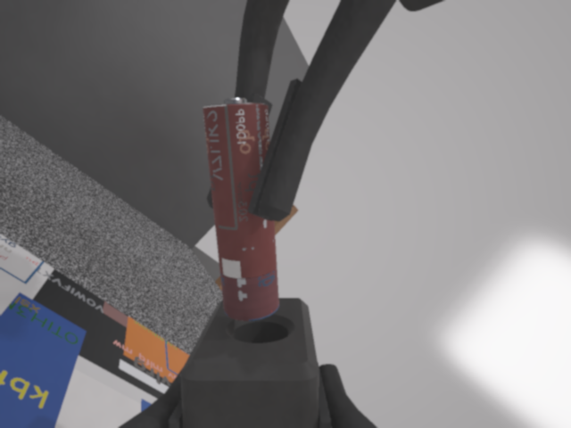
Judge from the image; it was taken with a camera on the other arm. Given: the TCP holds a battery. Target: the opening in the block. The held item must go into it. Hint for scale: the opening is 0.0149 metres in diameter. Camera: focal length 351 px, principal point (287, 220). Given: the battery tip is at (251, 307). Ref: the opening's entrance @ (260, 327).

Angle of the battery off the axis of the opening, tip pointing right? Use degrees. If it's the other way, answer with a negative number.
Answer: +3
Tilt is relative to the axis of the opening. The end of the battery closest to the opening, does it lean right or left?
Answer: It leans right.
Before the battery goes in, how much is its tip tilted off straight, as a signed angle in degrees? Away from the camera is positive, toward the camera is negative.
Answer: +8°
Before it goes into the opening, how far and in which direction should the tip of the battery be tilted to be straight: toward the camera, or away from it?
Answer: 8° toward the camera
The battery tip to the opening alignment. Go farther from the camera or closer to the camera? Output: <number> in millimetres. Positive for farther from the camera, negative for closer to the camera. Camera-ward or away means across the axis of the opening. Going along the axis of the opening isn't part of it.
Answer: +1.4
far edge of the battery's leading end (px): (251, 294)
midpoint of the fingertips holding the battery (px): (240, 213)
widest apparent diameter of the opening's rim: 56 px
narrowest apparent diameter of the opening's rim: 24 px
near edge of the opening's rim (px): (261, 339)
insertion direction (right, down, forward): [0.00, 0.99, 0.13]
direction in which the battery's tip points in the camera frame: [0.05, 0.96, 0.27]
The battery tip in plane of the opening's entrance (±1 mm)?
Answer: no
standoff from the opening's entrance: 6.1 mm
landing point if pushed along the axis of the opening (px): (252, 329)
